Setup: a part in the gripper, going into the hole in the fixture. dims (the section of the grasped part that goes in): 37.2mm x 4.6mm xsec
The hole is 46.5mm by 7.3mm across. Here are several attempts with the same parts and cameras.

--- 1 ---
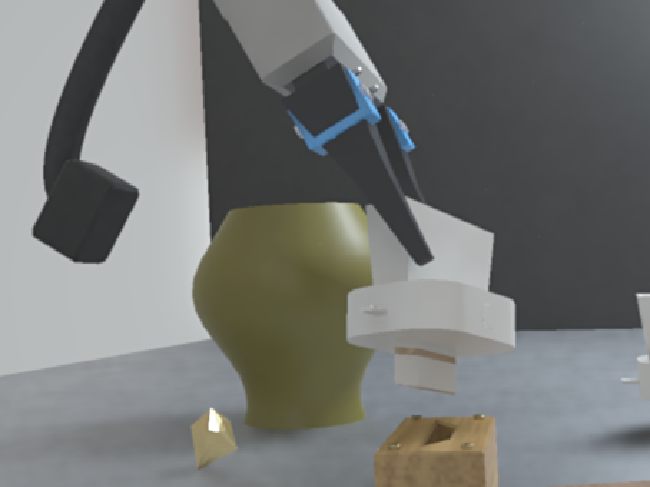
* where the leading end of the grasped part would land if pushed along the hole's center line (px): [433, 424]
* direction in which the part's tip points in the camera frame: [-0.03, 0.97, -0.24]

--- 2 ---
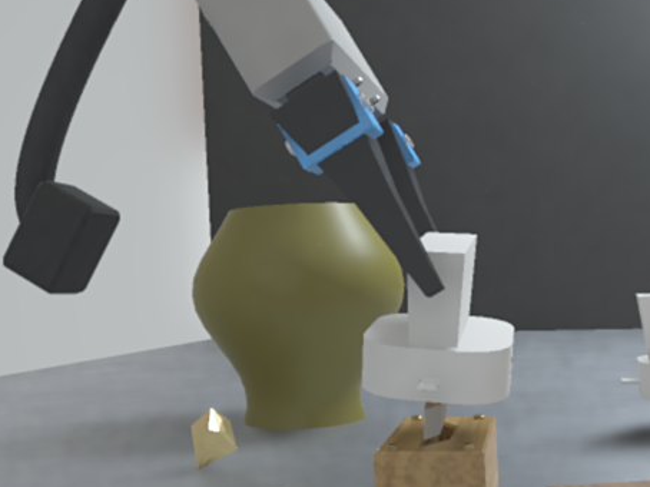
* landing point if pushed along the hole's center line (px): [436, 430]
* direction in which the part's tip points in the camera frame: [-0.03, 0.99, 0.15]

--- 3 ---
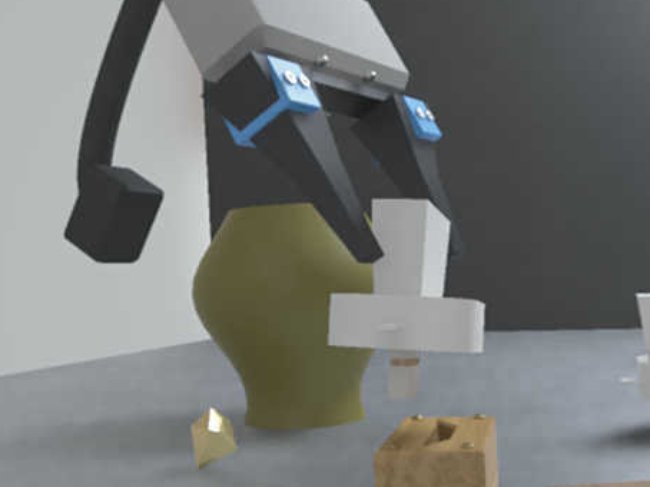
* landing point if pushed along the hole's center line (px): [407, 434]
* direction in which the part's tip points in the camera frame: [-0.05, 1.00, -0.05]

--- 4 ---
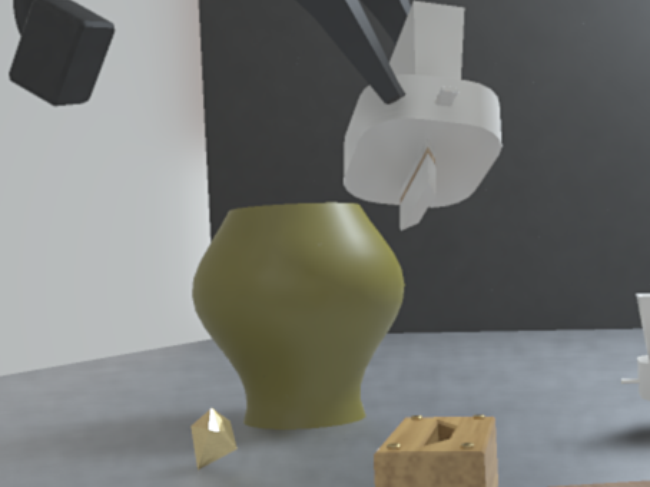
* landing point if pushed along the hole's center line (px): [430, 432]
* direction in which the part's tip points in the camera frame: [-0.02, 0.92, -0.39]

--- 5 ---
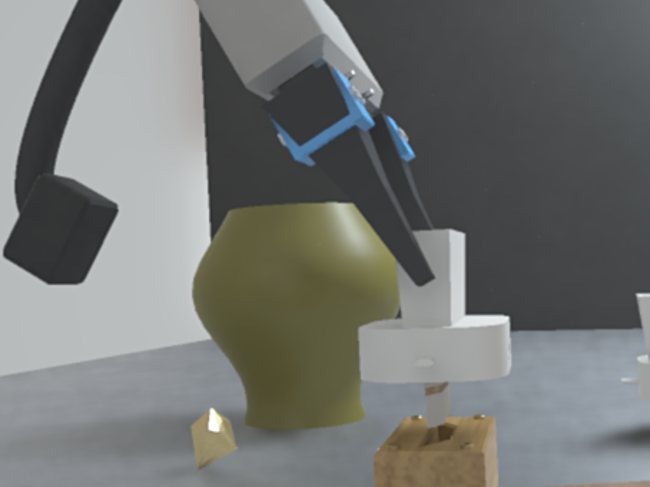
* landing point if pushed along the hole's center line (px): [440, 432]
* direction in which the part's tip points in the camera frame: [0.05, 1.00, 0.01]

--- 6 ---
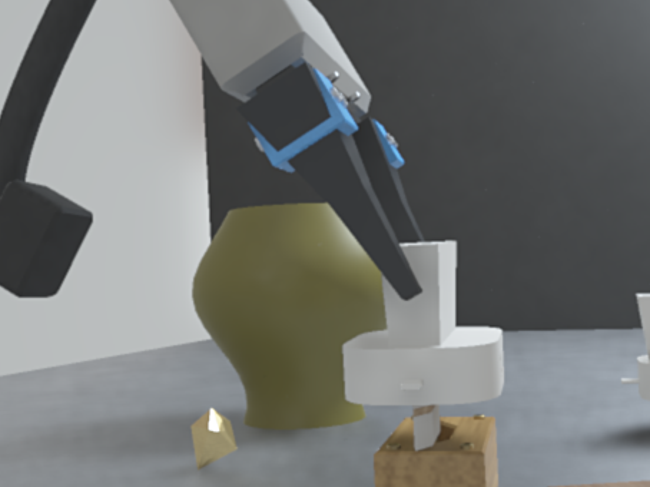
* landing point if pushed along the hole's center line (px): [429, 440]
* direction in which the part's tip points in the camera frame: [0.05, 1.00, 0.04]

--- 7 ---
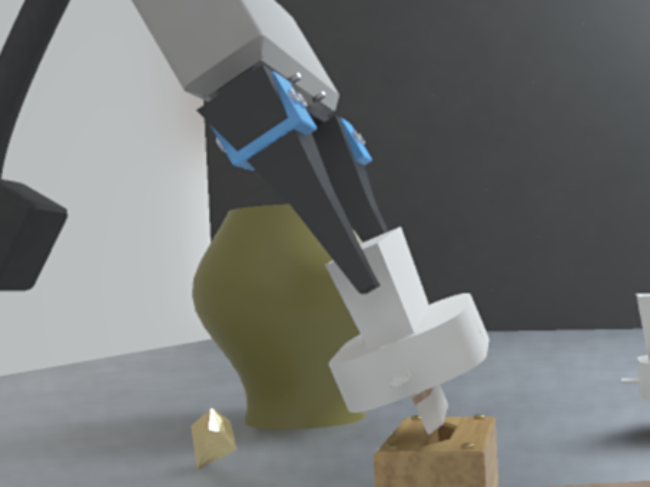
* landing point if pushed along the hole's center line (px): [440, 433]
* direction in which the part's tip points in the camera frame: [0.40, 0.92, 0.05]
